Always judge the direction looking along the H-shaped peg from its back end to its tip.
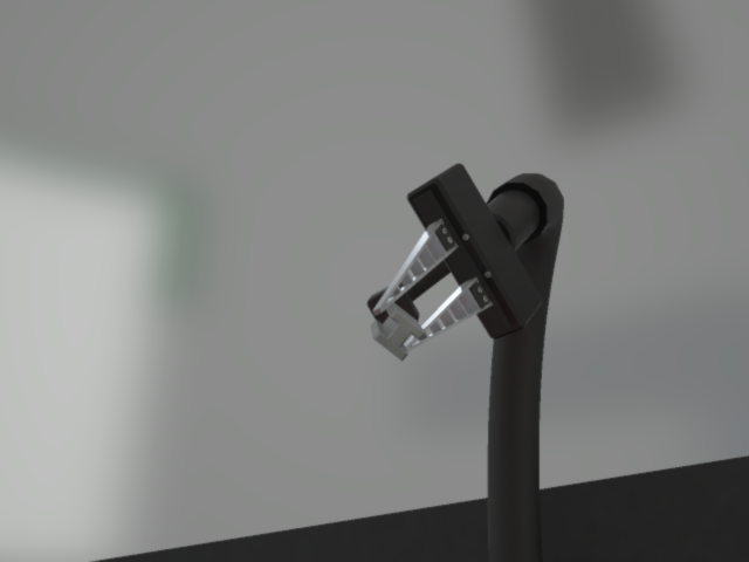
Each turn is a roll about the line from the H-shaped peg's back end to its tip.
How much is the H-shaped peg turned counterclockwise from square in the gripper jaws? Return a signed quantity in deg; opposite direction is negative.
-20
